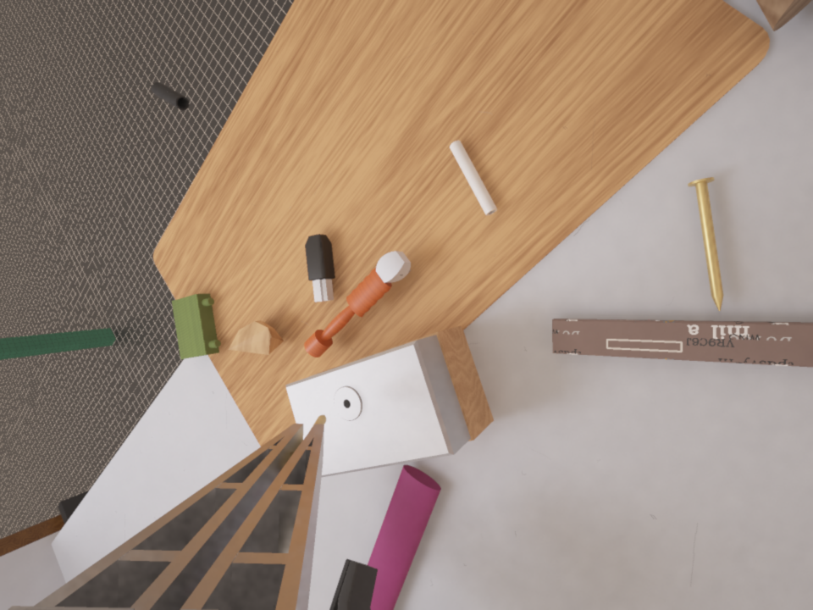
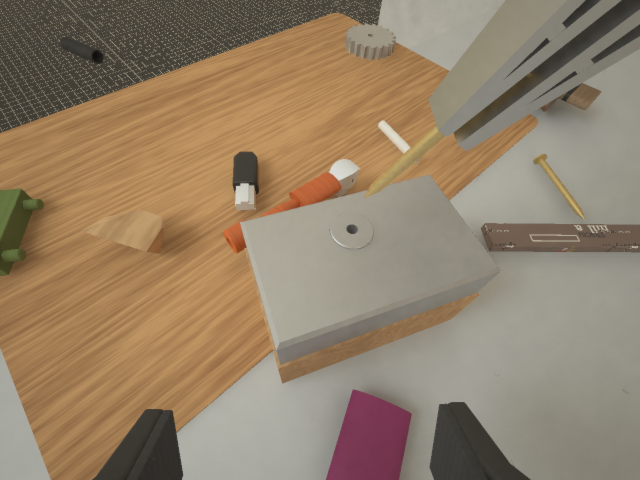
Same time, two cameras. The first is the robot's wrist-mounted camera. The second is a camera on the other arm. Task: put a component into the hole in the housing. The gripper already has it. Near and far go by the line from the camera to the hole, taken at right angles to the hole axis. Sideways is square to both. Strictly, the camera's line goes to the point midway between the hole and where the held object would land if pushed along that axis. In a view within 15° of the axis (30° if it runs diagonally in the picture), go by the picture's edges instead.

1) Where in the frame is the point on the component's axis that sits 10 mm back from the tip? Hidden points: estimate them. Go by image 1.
(320, 421)
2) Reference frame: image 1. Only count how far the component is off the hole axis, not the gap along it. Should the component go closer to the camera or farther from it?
Farther
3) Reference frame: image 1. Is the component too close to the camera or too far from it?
Too close
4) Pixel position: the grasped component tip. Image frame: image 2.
(364, 197)
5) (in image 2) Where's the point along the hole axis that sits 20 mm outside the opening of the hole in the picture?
(359, 197)
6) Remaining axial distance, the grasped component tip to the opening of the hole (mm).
20 mm
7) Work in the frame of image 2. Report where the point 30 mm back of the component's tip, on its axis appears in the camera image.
(429, 140)
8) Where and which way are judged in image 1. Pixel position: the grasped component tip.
(324, 415)
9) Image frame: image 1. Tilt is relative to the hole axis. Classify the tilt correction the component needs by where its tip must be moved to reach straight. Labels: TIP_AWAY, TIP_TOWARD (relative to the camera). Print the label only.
TIP_TOWARD
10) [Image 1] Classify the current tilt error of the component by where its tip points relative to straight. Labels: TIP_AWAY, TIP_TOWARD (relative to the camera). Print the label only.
TIP_AWAY
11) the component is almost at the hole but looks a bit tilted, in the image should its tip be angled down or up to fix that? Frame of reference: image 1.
its tip should be angled down.
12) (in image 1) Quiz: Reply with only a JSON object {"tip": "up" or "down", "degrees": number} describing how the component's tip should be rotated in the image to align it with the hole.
{"tip": "down", "degrees": 12}
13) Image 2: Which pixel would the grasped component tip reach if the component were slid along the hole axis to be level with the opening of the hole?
(356, 229)
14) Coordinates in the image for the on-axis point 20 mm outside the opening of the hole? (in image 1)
(321, 414)
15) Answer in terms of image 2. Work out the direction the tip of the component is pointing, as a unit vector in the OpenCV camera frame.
[-0.55, 0.48, 0.68]
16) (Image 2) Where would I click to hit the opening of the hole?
(352, 229)
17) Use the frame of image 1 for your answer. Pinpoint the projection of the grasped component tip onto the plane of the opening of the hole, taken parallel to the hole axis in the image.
(349, 404)
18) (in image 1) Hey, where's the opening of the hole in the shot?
(346, 403)
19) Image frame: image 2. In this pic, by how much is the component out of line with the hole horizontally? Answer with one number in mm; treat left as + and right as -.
-2 mm
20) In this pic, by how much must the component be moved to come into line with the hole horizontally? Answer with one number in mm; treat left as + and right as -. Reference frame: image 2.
+2 mm
